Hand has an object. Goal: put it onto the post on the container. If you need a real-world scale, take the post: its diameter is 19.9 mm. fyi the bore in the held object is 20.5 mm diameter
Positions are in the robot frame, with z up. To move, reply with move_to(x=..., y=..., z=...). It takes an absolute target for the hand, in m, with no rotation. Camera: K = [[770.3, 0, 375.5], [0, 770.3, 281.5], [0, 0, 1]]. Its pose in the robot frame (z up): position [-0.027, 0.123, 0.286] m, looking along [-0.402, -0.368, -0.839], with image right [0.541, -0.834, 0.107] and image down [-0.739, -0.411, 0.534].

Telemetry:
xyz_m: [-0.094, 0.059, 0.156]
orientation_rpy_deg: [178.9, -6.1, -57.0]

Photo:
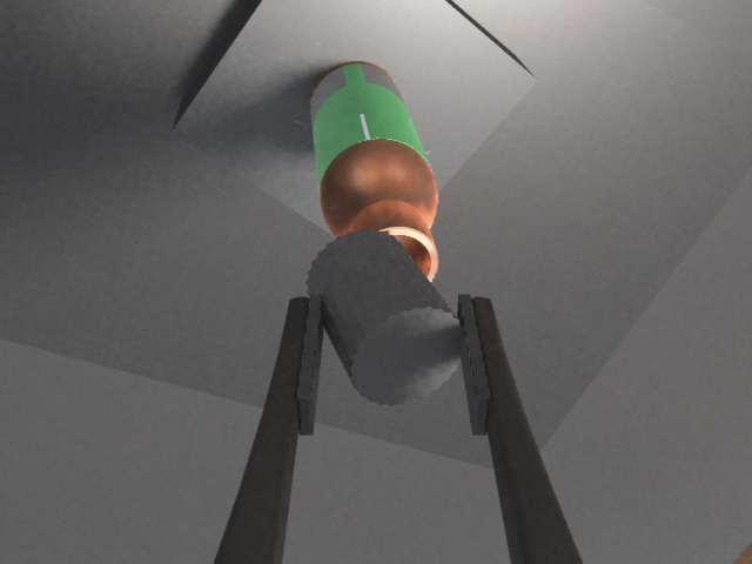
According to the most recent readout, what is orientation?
[178.9, -6.1, -57.0]
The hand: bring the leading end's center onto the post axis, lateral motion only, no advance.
move_to(x=-0.090, y=0.051, z=0.156)
